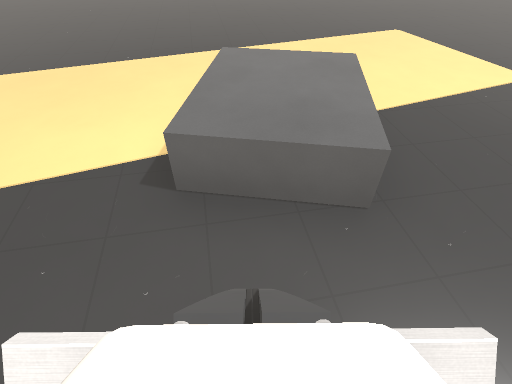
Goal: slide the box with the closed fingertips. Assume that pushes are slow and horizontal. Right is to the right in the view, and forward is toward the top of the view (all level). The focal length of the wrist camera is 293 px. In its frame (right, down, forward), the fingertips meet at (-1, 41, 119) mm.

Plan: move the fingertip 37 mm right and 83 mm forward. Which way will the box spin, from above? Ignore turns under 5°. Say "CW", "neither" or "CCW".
CCW

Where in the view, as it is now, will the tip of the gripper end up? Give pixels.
(313, 168)

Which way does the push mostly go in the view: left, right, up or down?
up

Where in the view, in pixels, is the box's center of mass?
(280, 110)

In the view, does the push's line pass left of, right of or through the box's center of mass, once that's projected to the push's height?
Right of it
